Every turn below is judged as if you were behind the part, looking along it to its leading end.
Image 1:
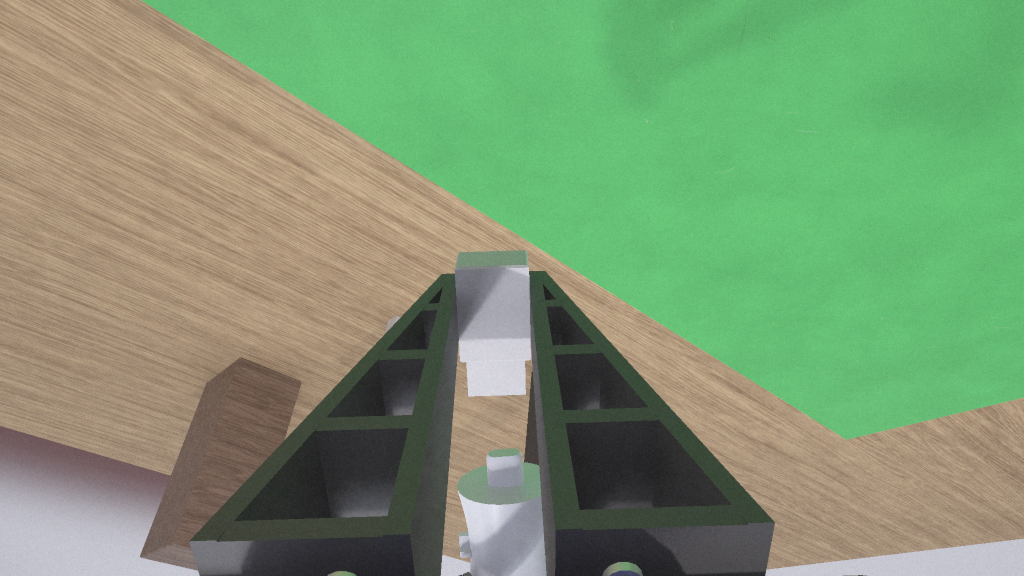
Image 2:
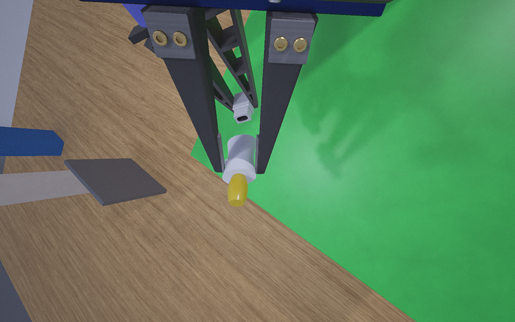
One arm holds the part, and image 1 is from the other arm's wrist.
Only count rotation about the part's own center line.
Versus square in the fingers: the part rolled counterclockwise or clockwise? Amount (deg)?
22° counterclockwise
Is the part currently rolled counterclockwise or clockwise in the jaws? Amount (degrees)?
22° counterclockwise
